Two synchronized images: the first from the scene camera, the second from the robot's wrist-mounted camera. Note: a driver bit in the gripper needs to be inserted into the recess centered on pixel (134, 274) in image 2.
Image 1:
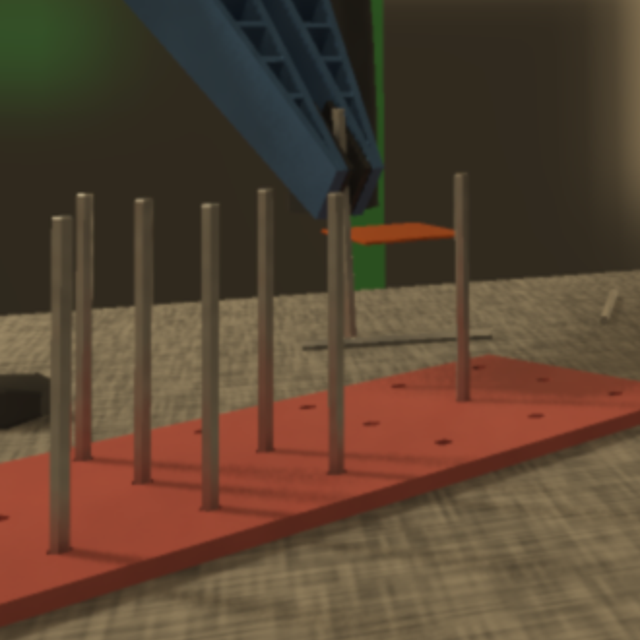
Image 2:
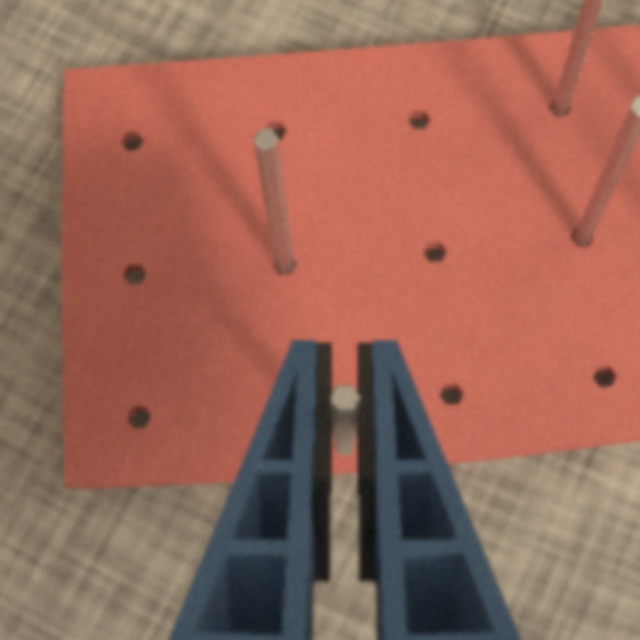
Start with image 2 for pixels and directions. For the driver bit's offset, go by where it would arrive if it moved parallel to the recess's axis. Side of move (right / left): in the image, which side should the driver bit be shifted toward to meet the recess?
Left
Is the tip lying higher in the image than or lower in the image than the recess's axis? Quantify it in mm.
Lower, 29 mm
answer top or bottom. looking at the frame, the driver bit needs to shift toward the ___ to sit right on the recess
top
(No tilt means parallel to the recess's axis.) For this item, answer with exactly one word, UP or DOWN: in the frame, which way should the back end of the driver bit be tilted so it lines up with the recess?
UP
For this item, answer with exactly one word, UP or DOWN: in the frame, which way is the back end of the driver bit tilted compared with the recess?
DOWN
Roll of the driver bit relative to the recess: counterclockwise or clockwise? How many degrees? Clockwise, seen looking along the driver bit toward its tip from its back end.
Unclear from this view: somewhere between 15 degrees clockwise and 17 degrees counterclockwise. A closer look or another angle would help.
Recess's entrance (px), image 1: x=544, y=379
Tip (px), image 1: x=350, y=337
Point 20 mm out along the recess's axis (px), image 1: x=542, y=293
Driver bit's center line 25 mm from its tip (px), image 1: x=344, y=228
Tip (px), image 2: x=344, y=446
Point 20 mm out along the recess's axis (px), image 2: x=113, y=231
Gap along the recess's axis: 11 mm
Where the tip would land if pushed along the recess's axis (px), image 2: x=345, y=460
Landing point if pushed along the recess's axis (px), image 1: x=351, y=386
